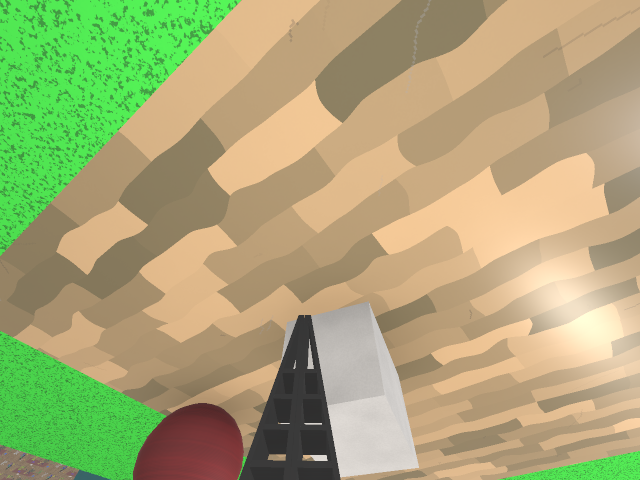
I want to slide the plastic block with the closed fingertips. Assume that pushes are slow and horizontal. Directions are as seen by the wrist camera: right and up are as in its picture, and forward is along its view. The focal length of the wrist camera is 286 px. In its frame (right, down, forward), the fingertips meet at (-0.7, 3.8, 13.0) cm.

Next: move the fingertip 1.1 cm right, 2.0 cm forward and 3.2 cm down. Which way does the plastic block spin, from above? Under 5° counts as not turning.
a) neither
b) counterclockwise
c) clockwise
a

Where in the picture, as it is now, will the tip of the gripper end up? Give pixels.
(329, 373)
